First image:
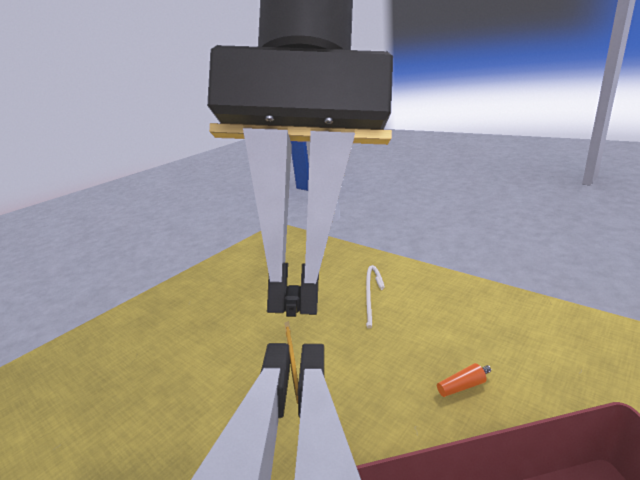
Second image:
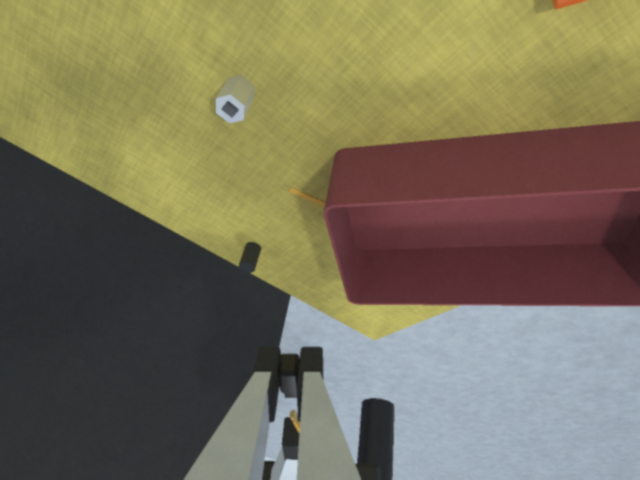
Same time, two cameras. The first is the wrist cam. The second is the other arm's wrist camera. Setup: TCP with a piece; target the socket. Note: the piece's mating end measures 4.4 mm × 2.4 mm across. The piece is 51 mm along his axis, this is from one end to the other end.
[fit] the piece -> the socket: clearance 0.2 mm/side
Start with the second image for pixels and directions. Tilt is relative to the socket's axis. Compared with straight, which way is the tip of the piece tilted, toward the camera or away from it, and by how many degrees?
Toward the camera, 3°
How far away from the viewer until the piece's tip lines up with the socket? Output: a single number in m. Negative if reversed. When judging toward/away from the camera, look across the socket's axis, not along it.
+0.0023
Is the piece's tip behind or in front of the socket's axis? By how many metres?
In front, 0.0023 m
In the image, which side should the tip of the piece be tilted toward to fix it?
Right
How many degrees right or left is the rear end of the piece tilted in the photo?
11° right.
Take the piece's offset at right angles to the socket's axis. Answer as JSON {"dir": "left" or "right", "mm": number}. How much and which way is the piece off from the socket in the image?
{"dir": "left", "mm": 1.2}
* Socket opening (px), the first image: x=291, y=311
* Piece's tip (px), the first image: x=286, y=324
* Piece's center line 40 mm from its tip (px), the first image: x=295, y=379
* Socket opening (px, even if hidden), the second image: x=291, y=390
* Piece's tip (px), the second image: x=291, y=413
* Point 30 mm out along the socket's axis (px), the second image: x=294, y=419
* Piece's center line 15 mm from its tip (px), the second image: x=299, y=424
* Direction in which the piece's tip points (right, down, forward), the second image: [-0.20, -0.68, -0.71]
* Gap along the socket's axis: 0.0186 m
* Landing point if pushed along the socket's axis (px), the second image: x=289, y=395
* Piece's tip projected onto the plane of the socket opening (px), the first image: x=289, y=307
